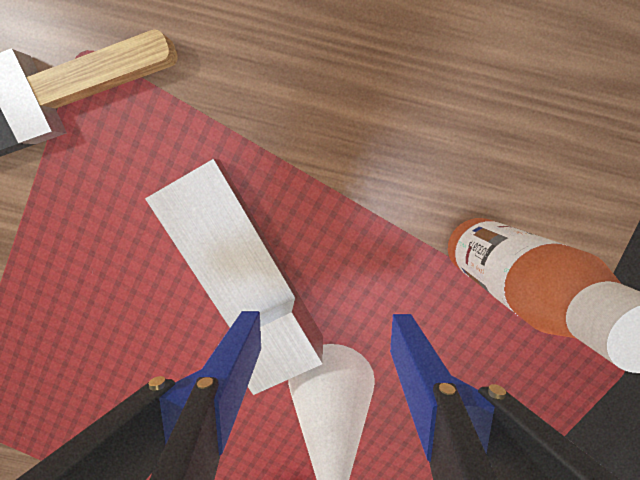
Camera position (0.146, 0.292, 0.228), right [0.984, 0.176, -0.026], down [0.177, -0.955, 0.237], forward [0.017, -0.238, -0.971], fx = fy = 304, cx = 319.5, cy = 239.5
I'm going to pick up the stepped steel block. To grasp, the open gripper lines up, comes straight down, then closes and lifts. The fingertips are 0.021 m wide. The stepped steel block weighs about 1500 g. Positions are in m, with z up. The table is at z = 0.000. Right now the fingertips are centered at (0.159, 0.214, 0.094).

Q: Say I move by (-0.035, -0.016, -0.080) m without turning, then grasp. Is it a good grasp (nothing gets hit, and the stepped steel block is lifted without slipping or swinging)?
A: No
